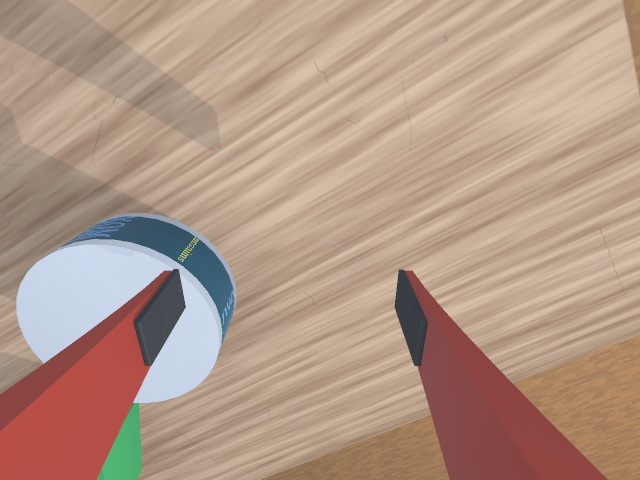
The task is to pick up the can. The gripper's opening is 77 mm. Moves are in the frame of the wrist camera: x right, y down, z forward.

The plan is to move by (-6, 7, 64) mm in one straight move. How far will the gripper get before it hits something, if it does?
About 16 mm

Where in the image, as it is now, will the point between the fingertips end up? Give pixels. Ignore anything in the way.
(289, 284)

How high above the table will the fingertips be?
-7 mm

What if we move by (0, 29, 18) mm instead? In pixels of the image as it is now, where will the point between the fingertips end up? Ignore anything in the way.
(293, 352)

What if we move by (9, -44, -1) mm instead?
(313, 165)

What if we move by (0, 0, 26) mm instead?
(294, 280)

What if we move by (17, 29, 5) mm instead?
(335, 365)

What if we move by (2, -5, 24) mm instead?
(298, 269)

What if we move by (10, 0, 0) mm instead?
(316, 288)
